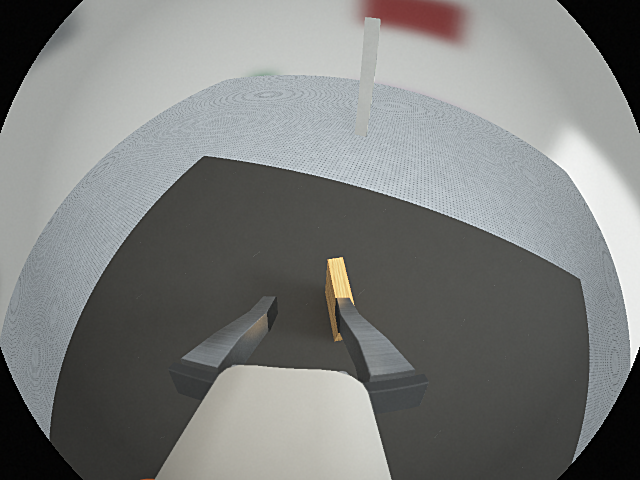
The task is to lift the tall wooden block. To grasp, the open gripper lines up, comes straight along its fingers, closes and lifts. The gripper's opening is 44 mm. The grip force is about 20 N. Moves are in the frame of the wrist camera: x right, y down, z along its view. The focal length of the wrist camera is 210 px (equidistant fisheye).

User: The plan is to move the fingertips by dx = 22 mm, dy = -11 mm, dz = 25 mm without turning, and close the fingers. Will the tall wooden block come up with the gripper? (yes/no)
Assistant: yes
